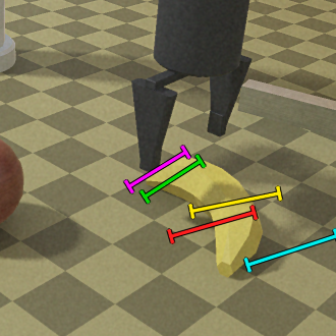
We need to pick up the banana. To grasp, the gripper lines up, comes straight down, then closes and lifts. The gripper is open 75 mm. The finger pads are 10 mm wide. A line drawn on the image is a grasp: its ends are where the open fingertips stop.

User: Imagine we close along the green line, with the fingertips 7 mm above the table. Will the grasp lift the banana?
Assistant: Yes
